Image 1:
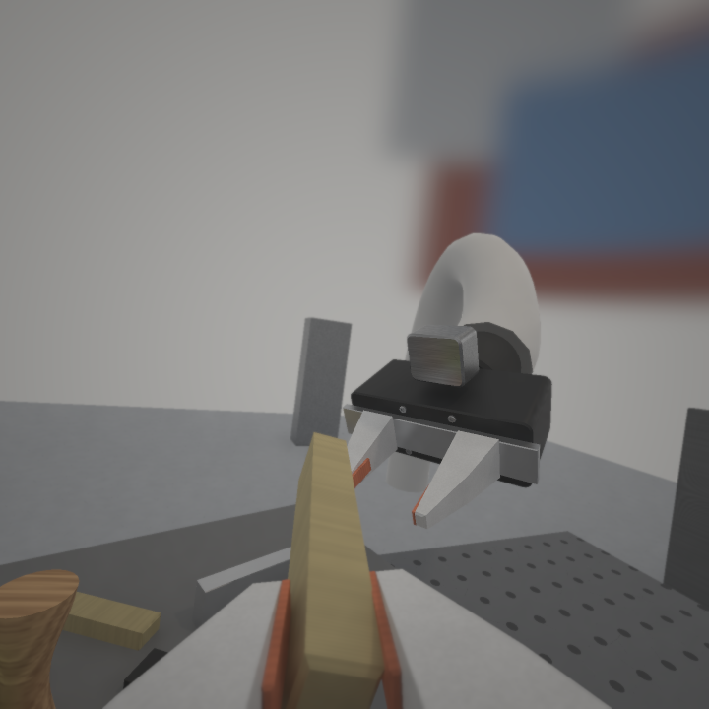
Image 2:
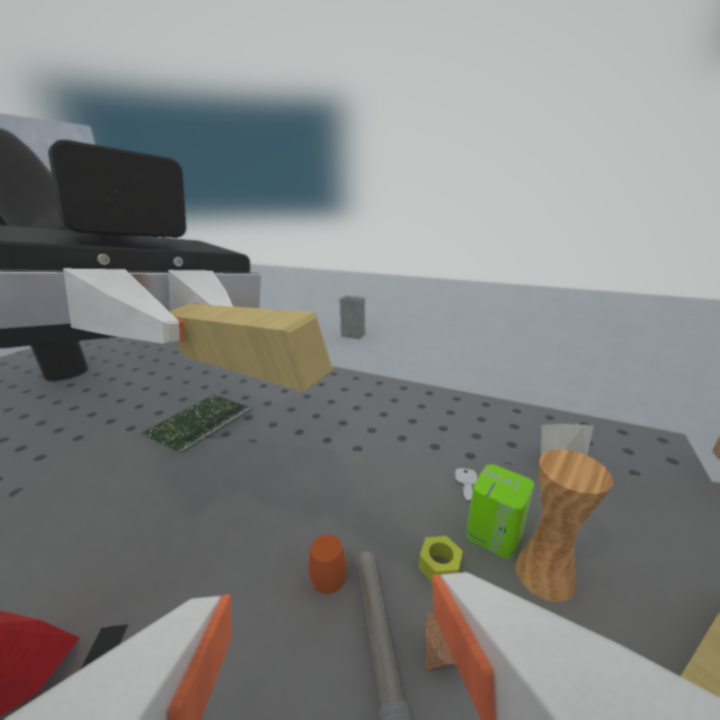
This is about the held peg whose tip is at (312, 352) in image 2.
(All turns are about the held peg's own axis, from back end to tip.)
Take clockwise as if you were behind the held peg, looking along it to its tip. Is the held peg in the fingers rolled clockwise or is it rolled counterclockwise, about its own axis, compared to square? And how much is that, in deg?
clockwise, 19°
